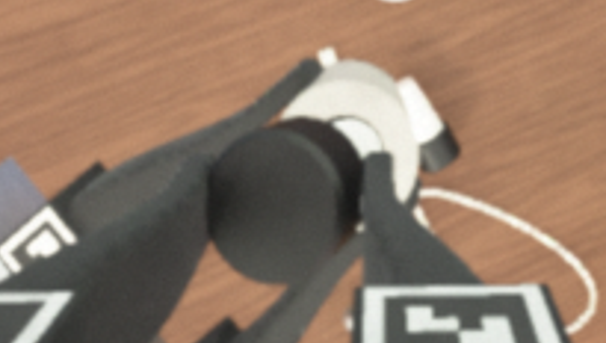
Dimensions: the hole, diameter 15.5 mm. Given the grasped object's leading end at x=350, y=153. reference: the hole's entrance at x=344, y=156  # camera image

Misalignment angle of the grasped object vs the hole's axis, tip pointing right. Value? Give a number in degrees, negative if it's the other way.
15
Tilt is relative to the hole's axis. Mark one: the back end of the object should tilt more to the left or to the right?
right
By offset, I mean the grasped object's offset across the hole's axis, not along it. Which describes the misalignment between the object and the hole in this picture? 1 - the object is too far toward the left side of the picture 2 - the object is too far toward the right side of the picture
2
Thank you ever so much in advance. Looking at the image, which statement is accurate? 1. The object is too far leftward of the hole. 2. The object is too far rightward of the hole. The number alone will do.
2
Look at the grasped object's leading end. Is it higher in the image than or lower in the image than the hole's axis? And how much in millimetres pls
2 mm higher
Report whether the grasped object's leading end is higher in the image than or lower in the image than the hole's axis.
Higher
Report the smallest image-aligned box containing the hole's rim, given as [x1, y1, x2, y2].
[304, 115, 384, 197]
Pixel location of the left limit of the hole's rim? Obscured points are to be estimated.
x=304, y=156
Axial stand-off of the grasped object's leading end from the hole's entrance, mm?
Hard to tell when looking along the axis: roughly 5 to 23 mm. A look from the side would help.
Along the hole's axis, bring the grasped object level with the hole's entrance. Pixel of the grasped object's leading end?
x=351, y=145
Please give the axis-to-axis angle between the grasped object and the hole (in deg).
15
